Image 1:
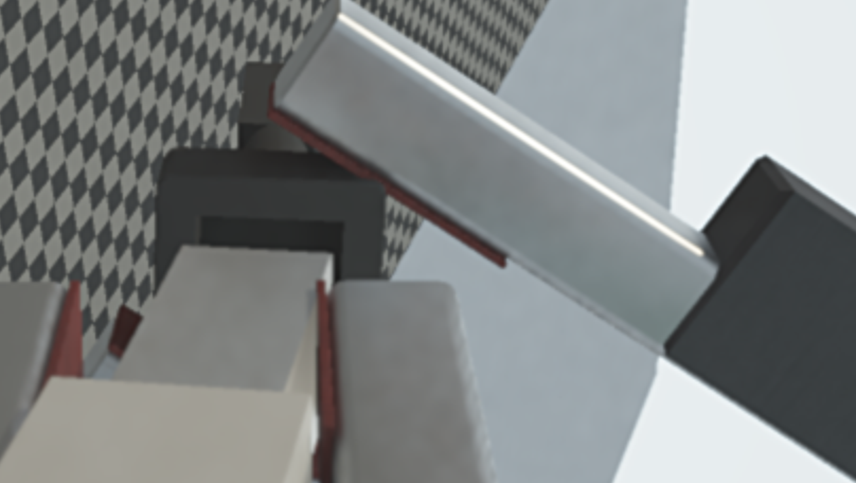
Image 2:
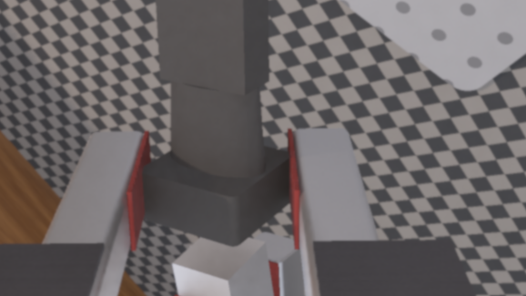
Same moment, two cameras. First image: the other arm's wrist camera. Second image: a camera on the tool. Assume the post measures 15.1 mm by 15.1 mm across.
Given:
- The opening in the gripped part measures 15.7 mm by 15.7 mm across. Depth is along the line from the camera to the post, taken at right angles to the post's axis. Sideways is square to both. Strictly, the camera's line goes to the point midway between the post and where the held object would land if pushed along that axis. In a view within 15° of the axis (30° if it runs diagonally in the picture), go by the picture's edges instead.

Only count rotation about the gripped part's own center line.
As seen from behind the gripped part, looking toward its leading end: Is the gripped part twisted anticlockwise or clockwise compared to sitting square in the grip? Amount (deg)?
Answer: clockwise, 31.5 degrees

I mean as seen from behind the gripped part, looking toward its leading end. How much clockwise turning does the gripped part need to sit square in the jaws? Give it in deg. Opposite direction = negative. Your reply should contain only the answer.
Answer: -31.5

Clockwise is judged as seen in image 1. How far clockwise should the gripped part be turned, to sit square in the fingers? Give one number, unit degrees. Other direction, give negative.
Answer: 31.5
